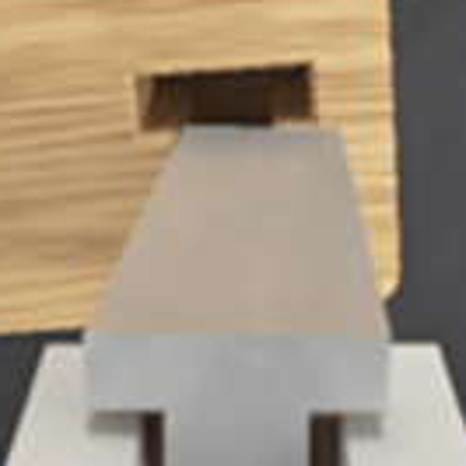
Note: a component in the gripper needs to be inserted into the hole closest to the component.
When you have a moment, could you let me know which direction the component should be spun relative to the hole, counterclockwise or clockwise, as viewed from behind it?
Counterclockwise
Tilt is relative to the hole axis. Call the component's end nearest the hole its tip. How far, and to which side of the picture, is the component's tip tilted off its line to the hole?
2° to the right
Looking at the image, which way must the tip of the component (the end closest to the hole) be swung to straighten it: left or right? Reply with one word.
left
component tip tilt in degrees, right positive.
2
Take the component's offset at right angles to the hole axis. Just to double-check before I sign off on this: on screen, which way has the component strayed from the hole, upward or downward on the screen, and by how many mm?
Downward, 6.8 mm
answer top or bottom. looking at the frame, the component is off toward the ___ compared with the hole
bottom
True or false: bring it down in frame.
False
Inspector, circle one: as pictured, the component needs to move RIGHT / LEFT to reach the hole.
Left
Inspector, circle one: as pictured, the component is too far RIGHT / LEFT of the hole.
Right
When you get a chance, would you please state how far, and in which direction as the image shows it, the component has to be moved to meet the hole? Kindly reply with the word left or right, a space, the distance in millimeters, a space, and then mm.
left 5.2 mm
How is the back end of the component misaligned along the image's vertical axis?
Tilted up
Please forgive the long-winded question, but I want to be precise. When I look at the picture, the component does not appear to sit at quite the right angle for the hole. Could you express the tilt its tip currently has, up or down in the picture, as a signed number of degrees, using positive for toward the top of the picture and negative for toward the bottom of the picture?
-4°
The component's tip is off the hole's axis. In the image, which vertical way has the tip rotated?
Down
